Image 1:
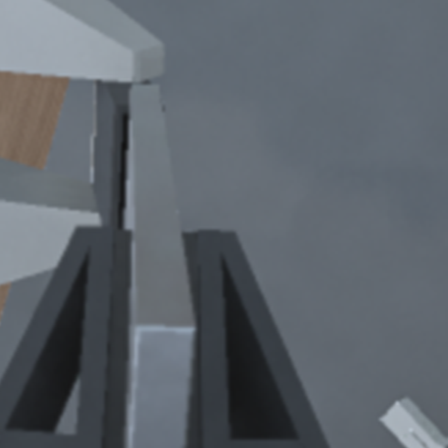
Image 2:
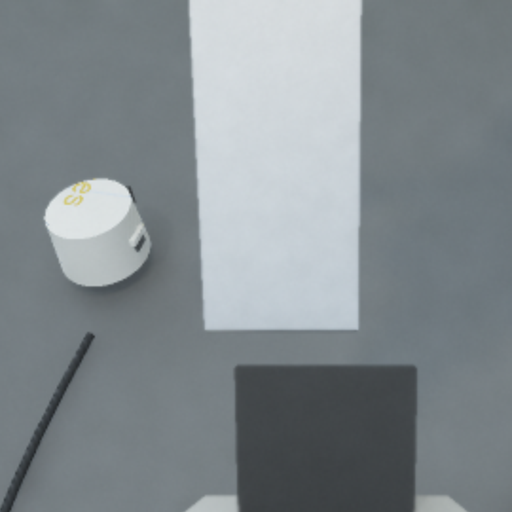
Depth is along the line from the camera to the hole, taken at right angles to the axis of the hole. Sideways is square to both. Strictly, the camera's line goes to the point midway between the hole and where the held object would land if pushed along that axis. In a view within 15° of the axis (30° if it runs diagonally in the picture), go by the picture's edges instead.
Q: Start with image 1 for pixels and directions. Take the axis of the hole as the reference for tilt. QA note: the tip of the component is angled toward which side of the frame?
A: Right
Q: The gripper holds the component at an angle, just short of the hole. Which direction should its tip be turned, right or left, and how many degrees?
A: Left, 4.9 degrees
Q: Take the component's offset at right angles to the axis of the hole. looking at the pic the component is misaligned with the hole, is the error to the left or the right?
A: to the right
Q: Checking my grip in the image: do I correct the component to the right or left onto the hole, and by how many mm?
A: Left, 2.5 mm
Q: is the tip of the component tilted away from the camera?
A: yes
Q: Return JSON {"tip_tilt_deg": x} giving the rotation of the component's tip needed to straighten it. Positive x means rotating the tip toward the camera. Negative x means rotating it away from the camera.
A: {"tip_tilt_deg": 2.2}
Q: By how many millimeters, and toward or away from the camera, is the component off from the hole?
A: 5.2 mm toward the camera.
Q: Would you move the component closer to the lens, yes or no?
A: No
